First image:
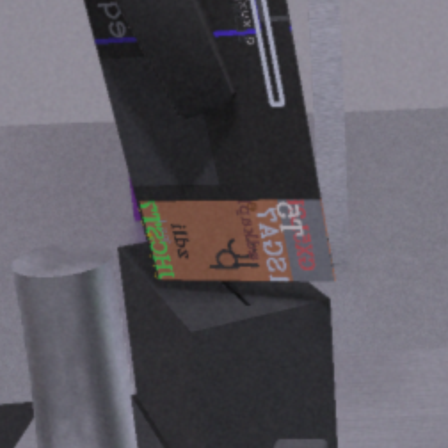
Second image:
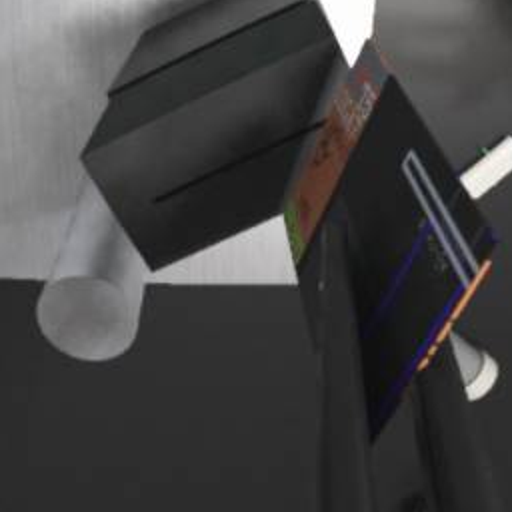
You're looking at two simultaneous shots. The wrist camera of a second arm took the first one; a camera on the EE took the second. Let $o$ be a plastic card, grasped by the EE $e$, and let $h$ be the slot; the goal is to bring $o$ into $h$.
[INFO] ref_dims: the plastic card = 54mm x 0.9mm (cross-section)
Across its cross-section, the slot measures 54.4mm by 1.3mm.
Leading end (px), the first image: [243, 280]
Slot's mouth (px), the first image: [216, 273]
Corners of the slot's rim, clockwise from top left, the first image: [186, 247], [190, 247], [250, 302], [246, 303]
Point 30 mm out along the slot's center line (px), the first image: [207, 175]
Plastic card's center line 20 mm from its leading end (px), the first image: [229, 213]
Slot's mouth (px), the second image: [243, 160]
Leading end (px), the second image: [323, 130]
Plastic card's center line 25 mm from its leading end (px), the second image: [341, 180]
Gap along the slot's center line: 6 mm
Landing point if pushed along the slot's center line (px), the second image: [321, 123]
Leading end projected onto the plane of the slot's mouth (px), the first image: [245, 299]

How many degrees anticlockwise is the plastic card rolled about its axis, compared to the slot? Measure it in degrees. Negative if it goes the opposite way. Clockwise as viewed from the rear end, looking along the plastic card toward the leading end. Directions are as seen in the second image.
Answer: 44

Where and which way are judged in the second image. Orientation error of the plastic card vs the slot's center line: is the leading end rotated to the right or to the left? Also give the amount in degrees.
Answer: 2 degrees left

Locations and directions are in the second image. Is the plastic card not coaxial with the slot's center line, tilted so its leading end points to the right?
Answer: No

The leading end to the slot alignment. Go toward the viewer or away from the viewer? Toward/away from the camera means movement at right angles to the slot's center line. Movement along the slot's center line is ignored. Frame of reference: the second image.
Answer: Away

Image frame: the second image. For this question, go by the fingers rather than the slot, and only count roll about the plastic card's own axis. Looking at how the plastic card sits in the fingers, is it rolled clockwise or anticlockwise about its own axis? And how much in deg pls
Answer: 27 degrees clockwise

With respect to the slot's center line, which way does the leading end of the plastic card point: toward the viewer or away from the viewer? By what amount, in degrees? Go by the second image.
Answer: 7 degrees toward

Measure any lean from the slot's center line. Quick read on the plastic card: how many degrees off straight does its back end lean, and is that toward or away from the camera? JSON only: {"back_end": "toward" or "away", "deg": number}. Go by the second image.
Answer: {"back_end": "away", "deg": 7}

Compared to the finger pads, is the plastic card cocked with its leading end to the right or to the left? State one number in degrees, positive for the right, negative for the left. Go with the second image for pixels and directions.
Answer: -8

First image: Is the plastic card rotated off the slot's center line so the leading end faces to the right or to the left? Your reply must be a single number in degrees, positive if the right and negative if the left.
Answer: 7
